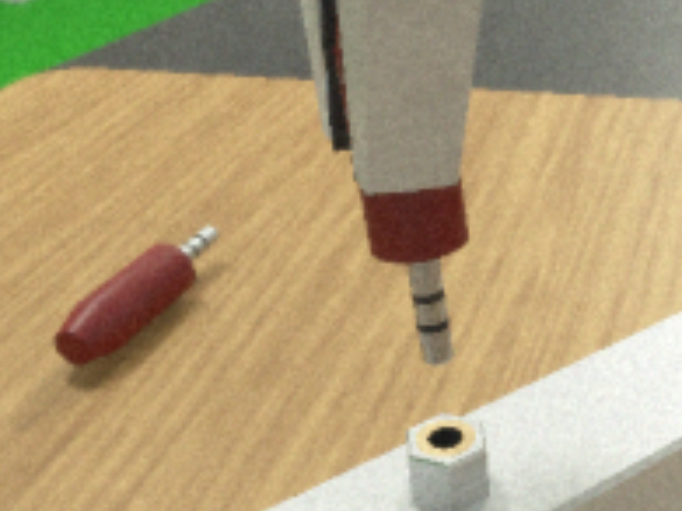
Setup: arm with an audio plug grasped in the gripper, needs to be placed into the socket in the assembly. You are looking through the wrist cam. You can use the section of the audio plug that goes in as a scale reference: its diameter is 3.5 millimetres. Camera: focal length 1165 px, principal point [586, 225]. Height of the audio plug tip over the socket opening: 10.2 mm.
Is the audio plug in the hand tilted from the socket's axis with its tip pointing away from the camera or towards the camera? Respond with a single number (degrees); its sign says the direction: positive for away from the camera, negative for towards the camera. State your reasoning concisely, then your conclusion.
Tip at [438, 360]
10 mm back along its center line: [425, 277]
If it were straight, that would be at [432, 280]
The difference has a component of 4.7 px away from the camera
At about 4.73 px/mm, that's 4.7 / 4.73 = 1.0 mm
Its top leans asin(1.0 / 10) = 6° that way, so its tip points towards the camera
Answer: -6
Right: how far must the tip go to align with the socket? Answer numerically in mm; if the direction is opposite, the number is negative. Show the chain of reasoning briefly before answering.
Tip at [438, 360], socket at [445, 437]
Gap along the axis ≈ 10.2 mm
Pushed straight in, it lands at [444, 435]
Its miss has a component of 0.8 px left
Scale that way ≈ 8.93 px/mm
Offset = 0.8 / 8.93 = 0.1 mm
Answer: 0.1
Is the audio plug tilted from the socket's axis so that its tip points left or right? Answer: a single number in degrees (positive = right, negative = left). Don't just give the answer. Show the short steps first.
Tip at [438, 360]
10 mm back along its center line: [425, 277]
If it were straight, that would be at [432, 280]
The difference has a component of 6.6 px left
At about 9.57 px/mm, that's 6.6 / 9.57 = 0.7 mm
Its top leans asin(0.7 / 10) = 4° that way, so its tip points right
Answer: 4
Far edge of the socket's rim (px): [444, 426]
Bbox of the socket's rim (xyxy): [427, 426, 464, 449]
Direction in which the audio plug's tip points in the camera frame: [0.09, 0.92, 0.38]
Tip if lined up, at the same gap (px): [439, 362]
